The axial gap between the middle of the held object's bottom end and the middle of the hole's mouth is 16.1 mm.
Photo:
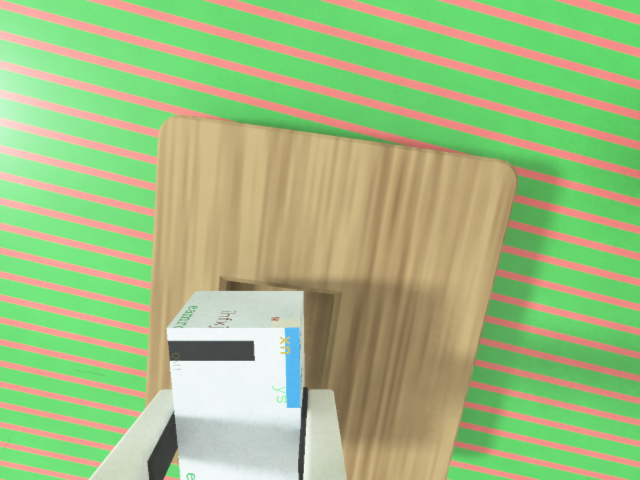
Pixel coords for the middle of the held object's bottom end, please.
[253, 381]
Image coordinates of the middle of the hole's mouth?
[270, 375]
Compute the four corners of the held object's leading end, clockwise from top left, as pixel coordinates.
[195, 291], [303, 290], [305, 462], [208, 462]
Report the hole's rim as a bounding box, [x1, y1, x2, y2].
[210, 282, 335, 458]
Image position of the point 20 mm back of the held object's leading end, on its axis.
[241, 425]
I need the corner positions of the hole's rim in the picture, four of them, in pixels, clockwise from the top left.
[225, 282], [335, 296], [310, 458], [210, 447]
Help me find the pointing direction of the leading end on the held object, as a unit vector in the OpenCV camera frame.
[0.00, -0.24, 0.97]
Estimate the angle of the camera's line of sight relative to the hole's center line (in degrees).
31.4 deg
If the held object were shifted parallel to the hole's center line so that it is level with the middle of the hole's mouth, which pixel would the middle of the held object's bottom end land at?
[260, 354]
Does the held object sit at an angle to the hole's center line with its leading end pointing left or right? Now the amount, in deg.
0.0 deg
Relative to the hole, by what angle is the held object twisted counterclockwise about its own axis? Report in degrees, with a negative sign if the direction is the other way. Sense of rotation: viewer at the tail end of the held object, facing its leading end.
+8.0
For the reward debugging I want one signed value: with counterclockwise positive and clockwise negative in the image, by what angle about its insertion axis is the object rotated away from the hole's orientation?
8.0°
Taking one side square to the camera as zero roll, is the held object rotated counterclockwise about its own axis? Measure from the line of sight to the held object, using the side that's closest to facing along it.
Yes
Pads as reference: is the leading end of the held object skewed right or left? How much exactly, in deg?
0.0 deg
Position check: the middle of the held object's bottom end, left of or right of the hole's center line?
Left
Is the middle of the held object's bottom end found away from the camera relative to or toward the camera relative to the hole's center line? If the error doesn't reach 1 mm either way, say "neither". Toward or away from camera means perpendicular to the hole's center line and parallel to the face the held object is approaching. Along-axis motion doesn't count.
Toward
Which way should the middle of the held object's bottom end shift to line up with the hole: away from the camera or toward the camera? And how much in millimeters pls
Away, 6.8 mm
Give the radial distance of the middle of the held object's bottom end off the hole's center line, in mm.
8.3 mm
